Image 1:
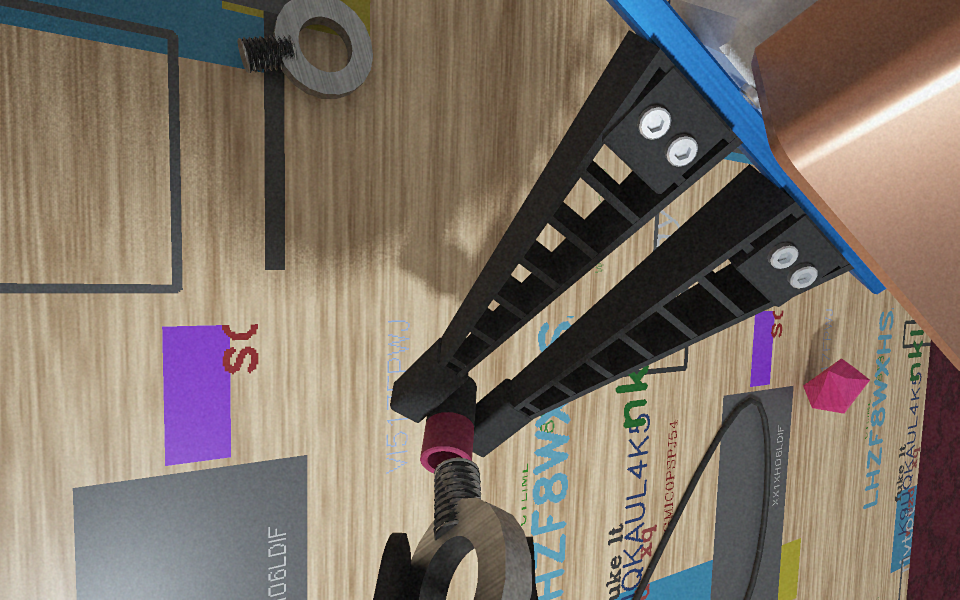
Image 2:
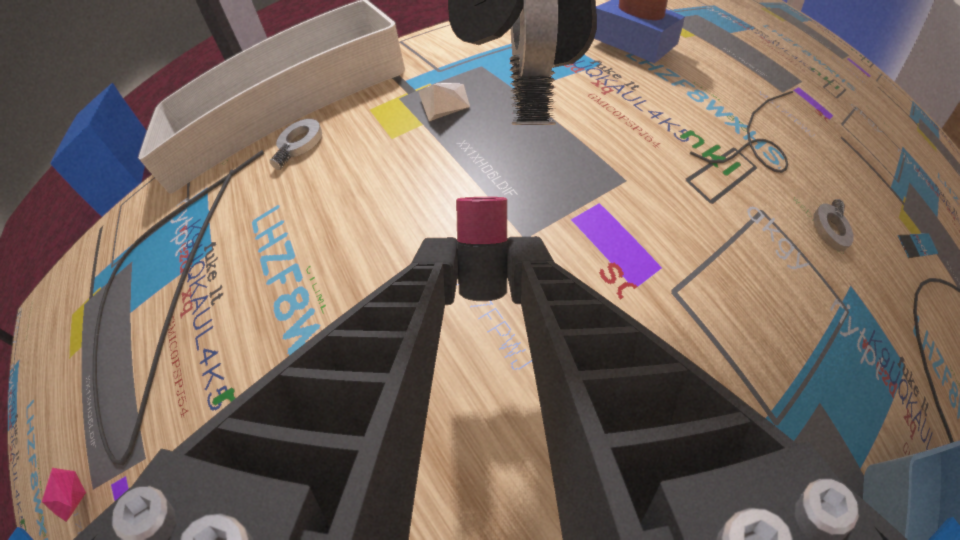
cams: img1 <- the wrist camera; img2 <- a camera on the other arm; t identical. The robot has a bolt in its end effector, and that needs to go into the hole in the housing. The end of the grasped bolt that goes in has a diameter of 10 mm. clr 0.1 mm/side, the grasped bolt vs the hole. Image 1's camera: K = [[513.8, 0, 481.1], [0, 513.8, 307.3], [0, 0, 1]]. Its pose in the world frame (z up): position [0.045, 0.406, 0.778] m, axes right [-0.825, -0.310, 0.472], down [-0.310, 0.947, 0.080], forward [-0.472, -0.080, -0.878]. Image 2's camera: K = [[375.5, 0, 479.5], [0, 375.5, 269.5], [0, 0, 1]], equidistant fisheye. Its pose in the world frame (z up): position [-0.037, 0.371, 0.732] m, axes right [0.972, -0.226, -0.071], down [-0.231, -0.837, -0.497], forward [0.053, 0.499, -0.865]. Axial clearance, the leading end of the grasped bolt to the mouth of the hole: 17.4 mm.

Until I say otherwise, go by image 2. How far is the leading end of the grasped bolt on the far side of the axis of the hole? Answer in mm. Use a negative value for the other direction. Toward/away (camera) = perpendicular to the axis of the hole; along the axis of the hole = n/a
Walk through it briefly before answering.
Image 2: tip at x=533, y=124, hole at x=481, y=197
Image 1: tip at x=457, y=471, hole at x=445, y=462
Let g be the gap along the axis, d the offset away from image 2's camera, and s the offset to the right in image 2
s ≈ 12.8 mm
In image 2 it looks 16.0 mm out along the axis: 1.0 g + 0.06 d = 16.0
In image 1 it looks 2.6 mm across the axis (right is positive): -0.61 d - 0.79 s = 2.6
Solving: g = 17.3 mm, d = -20.8 mm
=> -20.8
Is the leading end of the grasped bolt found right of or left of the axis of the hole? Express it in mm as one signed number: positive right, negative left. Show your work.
Tip at x=533, y=124, hole at x=481, y=197
Gap along the axis ≈ 17.4 mm
Pushed straight in, it lands at x=534, y=203
Its miss has a component of 51.9 px right
Scale that way ≈ 4.06 px/mm
Offset = 51.9 / 4.06 = 12.8 mm
=> 12.8
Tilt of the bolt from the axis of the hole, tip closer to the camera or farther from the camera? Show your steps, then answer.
If it were straight, the bolt would be seen about 98° from end-on
It's seen about 90° from end-on
Its rear end leans 98 - 90 = 8° closer to the camera, so its tip points farther from the camera
=> farther
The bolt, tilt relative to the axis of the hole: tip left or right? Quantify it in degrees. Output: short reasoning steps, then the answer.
Tip at x=533, y=124
20 mm back along its center line: x=530, y=35
If it were straight, that would be at x=531, y=39
The difference has a component of 1.6 px left
At about 4.6 px/mm, that's 1.6 / 4.6 = 0.3 mm
Its rear end leans asin(0.3 / 20) = 1° that way, so its tip points right
=> right, 1 degree
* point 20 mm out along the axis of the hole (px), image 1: x=437, y=535
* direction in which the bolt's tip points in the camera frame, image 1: [-0.06, -0.58, 0.82]
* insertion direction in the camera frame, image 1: [0.05, -0.65, 0.76]
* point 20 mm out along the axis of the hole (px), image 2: x=480, y=125
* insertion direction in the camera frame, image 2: [0.01, 0.97, 0.25]
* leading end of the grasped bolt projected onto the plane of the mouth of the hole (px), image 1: x=463, y=407
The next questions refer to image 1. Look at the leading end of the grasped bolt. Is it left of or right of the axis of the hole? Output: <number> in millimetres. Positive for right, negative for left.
2.9
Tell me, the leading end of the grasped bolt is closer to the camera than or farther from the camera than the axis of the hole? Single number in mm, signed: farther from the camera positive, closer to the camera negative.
-24.4
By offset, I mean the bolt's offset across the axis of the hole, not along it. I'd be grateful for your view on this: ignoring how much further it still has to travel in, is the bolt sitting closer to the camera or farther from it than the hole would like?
closer
